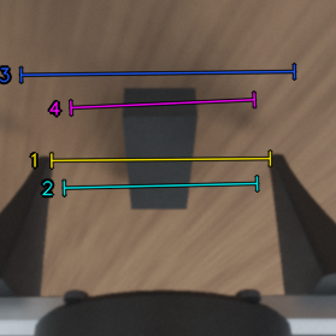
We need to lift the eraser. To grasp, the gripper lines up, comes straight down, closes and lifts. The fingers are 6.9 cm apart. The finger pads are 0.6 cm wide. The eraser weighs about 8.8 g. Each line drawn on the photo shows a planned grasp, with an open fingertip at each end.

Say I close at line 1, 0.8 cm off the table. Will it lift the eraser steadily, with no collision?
Yes
